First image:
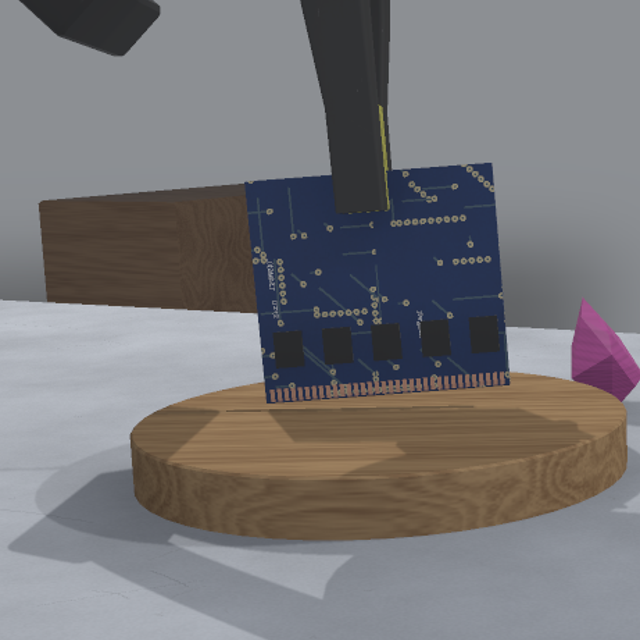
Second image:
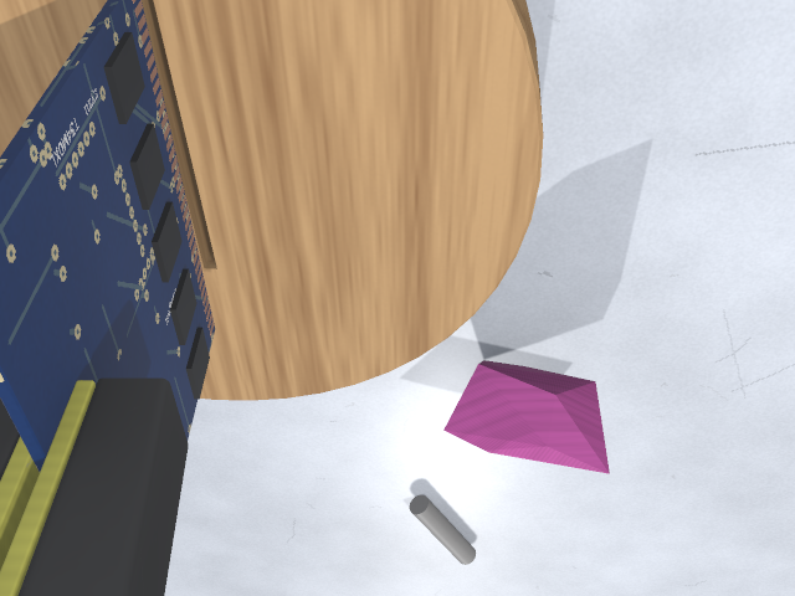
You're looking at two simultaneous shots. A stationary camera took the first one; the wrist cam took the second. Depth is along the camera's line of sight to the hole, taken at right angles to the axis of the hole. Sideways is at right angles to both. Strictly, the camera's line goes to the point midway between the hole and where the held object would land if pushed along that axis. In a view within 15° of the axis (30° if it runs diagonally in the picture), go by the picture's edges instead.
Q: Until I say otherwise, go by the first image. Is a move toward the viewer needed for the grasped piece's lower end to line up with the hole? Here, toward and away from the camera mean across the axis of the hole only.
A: No
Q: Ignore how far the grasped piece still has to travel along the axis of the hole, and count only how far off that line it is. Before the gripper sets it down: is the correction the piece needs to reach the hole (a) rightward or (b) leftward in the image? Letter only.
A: b
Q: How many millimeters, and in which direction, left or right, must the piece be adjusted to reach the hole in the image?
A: 11.1 mm, left
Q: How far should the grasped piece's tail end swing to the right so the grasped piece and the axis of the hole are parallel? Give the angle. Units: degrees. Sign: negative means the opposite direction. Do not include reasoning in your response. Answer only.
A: 3
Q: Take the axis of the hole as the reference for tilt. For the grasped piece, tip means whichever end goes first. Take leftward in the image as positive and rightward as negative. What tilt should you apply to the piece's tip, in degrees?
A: 3°
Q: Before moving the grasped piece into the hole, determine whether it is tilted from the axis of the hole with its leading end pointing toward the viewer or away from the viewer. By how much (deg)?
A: Toward, 5°
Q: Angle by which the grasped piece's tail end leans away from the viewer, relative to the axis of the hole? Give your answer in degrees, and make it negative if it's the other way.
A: 5
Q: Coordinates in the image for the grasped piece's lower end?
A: [388, 394]
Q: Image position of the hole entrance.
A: [350, 408]
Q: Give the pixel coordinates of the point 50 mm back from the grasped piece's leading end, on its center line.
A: [372, 219]
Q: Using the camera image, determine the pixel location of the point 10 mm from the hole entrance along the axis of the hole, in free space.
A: [348, 374]
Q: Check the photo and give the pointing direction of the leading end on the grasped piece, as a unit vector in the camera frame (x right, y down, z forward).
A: [0.08, 0.99, 0.09]
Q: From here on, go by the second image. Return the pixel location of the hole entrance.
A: [172, 112]
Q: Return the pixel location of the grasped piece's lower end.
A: [178, 182]
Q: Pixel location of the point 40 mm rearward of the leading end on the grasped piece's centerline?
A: [115, 351]
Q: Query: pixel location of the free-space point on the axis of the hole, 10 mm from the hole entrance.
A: [154, 147]
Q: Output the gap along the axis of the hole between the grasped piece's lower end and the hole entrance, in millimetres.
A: 4.1 mm
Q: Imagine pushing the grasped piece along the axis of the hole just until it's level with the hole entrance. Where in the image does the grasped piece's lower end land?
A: [184, 167]
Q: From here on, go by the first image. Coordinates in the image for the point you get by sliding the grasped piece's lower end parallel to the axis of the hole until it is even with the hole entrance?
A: [389, 408]
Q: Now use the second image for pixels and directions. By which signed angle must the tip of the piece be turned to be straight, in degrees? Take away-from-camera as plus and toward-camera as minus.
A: -5°
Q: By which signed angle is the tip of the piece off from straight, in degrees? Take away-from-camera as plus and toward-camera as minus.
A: +5°
